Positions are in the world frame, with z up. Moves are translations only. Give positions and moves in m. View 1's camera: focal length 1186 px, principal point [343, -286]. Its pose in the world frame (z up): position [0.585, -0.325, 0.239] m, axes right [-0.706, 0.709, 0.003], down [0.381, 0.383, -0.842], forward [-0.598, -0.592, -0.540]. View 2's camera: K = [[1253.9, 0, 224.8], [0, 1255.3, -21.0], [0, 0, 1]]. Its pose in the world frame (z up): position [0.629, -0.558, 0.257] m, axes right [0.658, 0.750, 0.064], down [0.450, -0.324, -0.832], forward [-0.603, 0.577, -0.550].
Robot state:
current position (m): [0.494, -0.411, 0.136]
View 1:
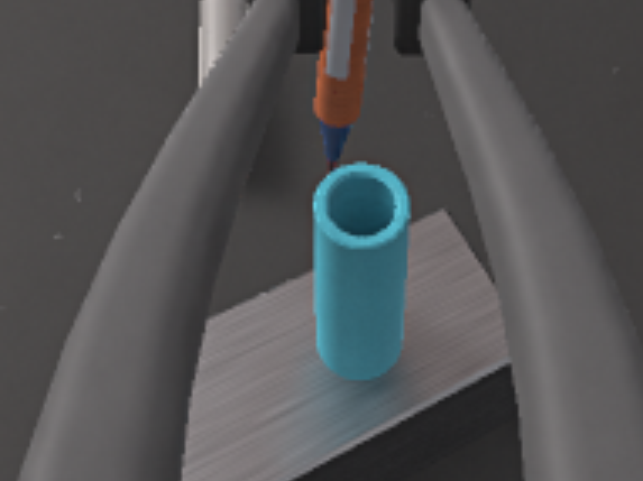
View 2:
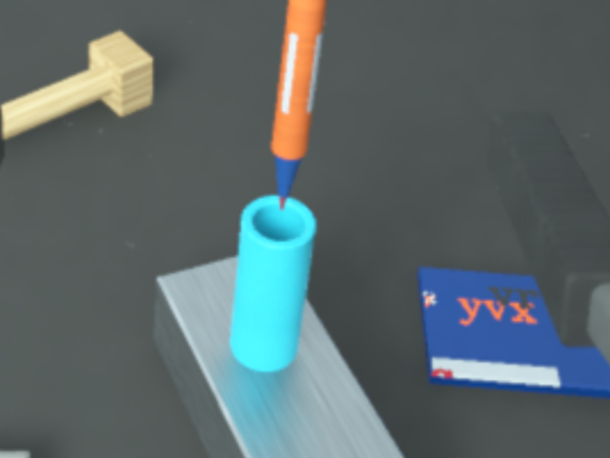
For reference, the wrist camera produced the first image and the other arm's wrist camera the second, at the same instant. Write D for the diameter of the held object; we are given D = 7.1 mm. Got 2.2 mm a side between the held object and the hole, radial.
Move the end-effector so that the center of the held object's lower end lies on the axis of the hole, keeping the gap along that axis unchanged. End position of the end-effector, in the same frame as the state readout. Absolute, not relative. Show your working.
Now at [0.494, -0.411, 0.136]
Move by [-0.004, 0.004, 0.000]
x: 0.494 - 0.004 = 0.490
y: -0.411 + 0.004 = -0.407
z: 0.136 + 0.000 = 0.136
Final answer: [0.490, -0.407, 0.136]
